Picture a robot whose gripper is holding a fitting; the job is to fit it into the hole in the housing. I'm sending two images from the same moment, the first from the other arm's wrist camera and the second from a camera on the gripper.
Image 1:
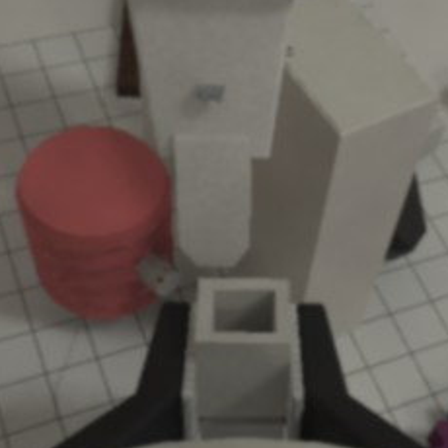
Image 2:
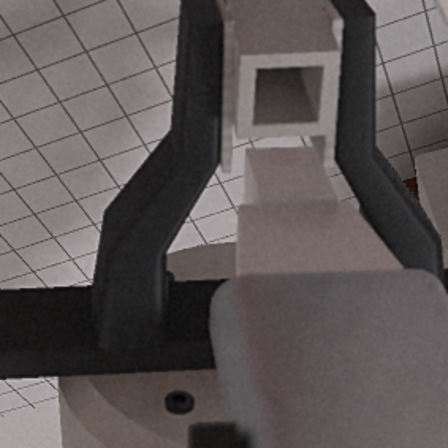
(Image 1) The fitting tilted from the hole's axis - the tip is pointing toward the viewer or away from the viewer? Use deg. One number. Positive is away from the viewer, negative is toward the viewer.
-9

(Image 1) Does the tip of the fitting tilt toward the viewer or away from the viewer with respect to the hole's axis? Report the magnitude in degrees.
9° toward

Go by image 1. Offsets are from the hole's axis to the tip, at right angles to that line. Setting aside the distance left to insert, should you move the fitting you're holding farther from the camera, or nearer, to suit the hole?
Farther

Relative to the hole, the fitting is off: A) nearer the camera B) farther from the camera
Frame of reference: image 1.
A

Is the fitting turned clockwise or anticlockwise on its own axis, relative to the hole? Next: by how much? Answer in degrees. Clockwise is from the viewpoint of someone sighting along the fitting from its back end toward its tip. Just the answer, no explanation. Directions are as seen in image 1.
1° clockwise

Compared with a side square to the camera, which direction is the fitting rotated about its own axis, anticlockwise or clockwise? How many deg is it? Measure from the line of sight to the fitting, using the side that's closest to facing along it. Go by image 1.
3° clockwise
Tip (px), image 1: (216, 257)
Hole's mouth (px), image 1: (243, 309)
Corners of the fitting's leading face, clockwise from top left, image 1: (199, 248), (234, 248), (233, 266), (197, 266)
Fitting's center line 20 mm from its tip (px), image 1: (213, 124)
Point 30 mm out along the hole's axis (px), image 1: (245, 144)
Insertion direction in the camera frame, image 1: [-0.06, 0.71, 0.70]
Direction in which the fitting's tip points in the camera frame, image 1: [-0.04, 0.82, 0.58]
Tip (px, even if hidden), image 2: (273, 164)
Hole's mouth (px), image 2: (287, 96)
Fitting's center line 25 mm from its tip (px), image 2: (305, 255)
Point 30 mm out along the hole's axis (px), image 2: (326, 221)
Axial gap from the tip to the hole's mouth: 13.1 mm
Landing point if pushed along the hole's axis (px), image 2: (259, 114)
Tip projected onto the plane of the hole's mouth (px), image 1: (217, 322)

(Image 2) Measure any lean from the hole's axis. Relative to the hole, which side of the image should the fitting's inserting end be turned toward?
Right

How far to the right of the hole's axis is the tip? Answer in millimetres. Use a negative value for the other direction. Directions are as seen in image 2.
-4.7

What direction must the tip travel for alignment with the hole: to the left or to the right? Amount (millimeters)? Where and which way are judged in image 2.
4.7 mm right
